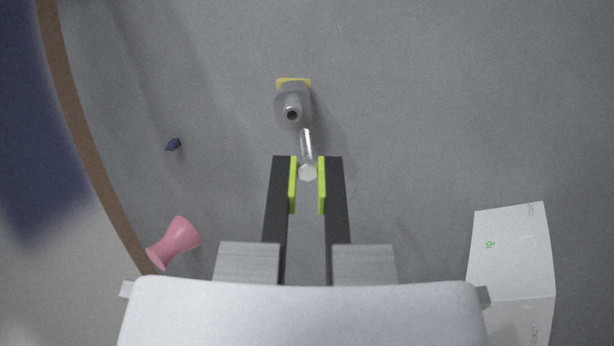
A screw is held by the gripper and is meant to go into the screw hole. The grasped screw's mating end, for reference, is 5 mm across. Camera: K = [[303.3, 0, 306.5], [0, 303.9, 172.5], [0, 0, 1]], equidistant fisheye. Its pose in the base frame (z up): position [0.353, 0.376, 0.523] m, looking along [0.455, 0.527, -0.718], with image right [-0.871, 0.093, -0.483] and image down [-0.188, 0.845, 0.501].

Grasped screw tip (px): (305, 133)
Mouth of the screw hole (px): (292, 115)
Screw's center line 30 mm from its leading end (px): (307, 173)
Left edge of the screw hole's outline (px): (286, 115)
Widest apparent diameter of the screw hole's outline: 11 px
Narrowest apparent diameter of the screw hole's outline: 10 px
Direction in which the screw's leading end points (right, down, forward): [-0.03, -0.61, 0.79]
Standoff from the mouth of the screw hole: 23.1 mm
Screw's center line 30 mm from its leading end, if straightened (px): (304, 167)
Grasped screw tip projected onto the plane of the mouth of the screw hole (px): (306, 114)
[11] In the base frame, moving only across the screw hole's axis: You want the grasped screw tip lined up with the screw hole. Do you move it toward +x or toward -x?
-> +x
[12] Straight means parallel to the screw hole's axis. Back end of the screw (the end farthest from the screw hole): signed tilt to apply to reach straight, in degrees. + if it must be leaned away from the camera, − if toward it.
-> -5°
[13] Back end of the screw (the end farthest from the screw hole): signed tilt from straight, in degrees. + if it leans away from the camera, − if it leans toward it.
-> 5°
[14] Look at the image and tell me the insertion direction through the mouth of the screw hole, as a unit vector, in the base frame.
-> [0.48, 0.00, -0.88]
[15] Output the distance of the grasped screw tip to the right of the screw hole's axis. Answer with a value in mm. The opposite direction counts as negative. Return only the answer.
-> +7.1
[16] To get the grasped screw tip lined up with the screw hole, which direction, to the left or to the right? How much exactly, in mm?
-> Left, 7.1 mm
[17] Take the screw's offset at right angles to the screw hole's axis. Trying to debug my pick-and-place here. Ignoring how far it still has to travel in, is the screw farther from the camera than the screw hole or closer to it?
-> Closer
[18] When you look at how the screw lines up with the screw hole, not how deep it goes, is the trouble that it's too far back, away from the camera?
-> No
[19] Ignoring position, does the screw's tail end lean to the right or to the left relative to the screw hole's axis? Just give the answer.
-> Right
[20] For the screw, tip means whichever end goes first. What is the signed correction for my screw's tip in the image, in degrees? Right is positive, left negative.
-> 3°
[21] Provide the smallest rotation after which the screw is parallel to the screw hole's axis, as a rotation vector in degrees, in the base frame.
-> [5, 2, 3]
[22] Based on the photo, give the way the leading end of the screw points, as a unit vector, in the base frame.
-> [0.50, -0.10, -0.86]
